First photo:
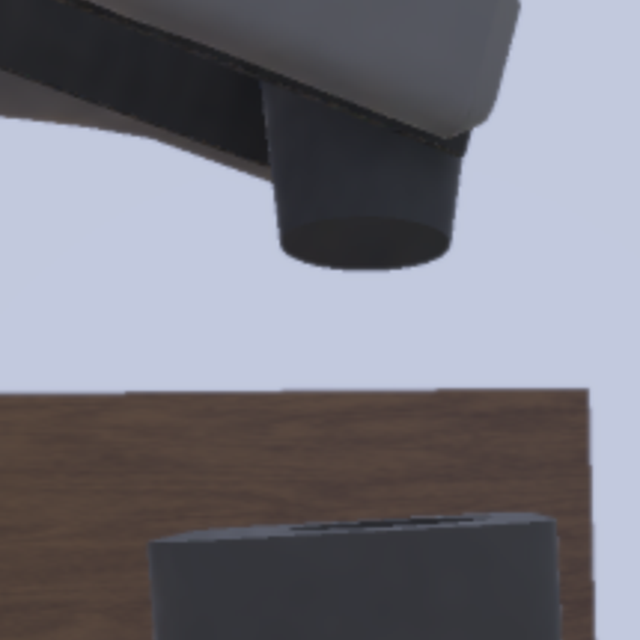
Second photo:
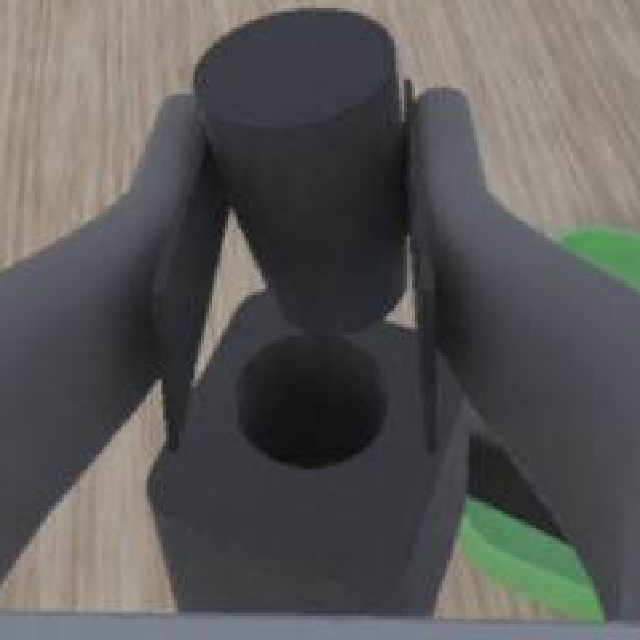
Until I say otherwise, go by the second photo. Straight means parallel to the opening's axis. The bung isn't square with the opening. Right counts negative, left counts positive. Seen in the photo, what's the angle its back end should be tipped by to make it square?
-6°

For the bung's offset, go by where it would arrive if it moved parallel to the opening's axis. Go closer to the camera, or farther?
Farther.

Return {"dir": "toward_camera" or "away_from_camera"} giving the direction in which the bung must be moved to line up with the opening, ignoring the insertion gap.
{"dir": "away_from_camera"}

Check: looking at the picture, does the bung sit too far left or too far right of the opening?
Too far right

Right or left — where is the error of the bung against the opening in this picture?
Right

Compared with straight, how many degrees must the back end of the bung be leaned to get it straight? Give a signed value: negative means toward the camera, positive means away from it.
-7°

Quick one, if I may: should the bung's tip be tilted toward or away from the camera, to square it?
Away

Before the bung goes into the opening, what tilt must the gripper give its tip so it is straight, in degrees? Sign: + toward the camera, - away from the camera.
-7°
